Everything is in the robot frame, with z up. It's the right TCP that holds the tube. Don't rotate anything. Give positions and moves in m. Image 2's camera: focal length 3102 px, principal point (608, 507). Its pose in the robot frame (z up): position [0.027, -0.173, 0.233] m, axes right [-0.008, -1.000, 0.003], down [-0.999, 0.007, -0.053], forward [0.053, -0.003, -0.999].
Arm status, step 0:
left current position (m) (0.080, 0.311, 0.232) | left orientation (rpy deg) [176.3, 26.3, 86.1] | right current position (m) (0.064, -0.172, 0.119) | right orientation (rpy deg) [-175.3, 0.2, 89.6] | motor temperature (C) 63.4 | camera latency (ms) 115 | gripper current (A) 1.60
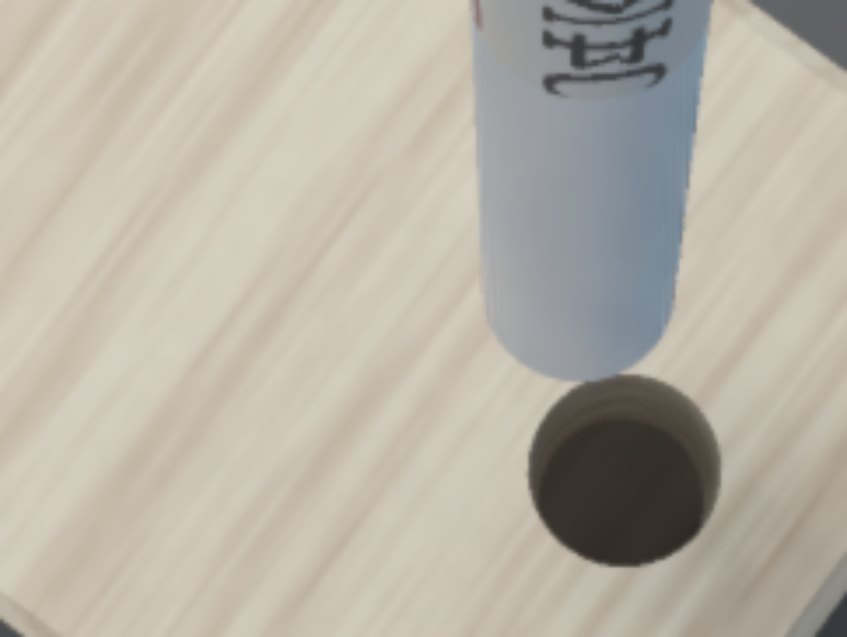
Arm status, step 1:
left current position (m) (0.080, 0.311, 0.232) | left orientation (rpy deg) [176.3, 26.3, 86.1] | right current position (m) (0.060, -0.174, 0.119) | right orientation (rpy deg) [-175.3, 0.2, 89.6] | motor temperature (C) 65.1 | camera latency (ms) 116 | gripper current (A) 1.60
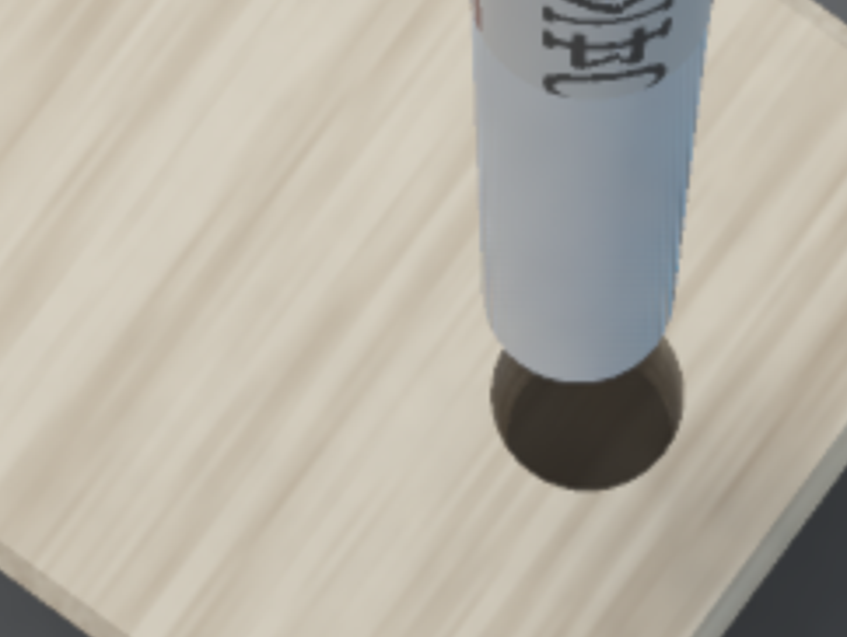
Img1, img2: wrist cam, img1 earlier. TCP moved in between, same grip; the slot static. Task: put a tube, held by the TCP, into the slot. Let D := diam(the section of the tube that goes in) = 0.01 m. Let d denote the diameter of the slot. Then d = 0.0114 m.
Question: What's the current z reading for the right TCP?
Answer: 0.119 m
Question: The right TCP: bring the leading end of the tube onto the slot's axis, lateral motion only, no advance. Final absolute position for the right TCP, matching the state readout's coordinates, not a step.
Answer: (0.057, -0.174, 0.119)
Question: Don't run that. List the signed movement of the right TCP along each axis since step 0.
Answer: (-0.004, -0.002, 0.000)
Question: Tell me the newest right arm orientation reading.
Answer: [-175.3, 0.2, 89.6]
